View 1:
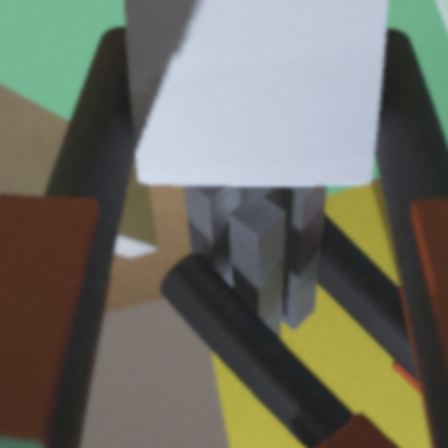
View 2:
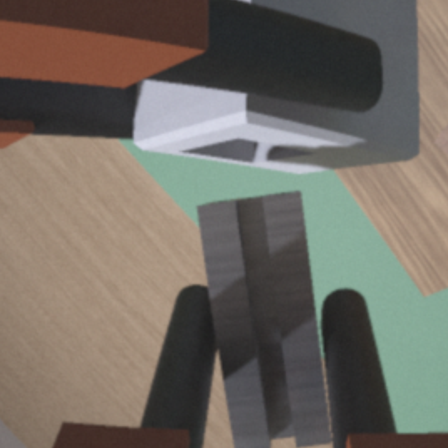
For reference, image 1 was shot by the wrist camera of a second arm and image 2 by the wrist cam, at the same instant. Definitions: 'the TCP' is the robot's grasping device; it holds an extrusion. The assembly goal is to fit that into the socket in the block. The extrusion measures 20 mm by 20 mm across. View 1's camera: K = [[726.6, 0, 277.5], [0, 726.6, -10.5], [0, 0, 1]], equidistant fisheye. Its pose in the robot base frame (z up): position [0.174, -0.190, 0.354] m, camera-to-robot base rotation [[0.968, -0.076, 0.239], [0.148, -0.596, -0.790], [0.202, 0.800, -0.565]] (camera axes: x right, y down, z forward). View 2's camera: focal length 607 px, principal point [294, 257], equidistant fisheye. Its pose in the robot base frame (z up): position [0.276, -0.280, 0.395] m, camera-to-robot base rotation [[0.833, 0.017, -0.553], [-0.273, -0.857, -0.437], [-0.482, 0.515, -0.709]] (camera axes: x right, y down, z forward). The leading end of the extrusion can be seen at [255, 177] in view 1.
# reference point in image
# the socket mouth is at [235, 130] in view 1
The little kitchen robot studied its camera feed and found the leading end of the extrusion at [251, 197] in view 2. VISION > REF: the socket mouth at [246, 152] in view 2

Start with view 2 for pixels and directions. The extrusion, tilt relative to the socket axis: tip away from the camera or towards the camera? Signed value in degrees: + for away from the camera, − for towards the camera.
-7
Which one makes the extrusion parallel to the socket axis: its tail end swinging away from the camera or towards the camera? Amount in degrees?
7° towards
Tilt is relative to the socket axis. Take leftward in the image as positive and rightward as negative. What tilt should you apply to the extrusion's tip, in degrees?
-9°
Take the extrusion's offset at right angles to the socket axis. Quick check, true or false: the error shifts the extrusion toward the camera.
True
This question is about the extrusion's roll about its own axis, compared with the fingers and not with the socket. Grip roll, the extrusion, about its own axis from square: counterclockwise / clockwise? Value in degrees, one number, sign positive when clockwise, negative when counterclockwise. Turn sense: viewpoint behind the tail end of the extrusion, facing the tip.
-1
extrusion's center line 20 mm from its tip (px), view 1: [256, 239]
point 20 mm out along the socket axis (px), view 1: [236, 212]
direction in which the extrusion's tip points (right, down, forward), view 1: [0.02, -0.84, -0.55]
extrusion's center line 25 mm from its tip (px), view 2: [267, 316]
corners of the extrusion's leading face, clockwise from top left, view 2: [196, 206], [209, 202], [299, 190], [301, 192]
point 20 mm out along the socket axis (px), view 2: [243, 246]
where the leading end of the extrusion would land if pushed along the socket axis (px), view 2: [253, 149]
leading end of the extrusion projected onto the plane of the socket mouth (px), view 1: [255, 134]
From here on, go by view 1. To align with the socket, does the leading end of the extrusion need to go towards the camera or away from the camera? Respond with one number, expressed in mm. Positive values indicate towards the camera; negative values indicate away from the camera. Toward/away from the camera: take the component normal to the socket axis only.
-1
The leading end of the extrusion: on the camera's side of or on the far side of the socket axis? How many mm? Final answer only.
1 mm to the camera's side
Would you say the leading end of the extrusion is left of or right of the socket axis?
right
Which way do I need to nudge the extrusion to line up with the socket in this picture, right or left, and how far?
Left, 4 mm
